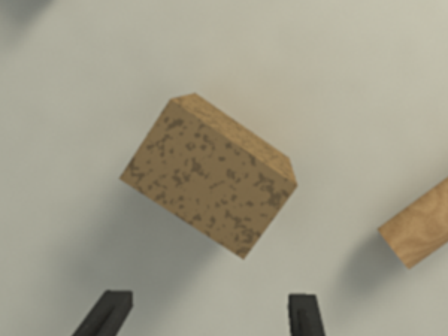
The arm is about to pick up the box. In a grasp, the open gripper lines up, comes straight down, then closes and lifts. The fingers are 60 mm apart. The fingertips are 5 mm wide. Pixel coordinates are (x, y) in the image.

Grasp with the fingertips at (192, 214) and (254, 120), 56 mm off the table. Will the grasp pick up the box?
Yes.
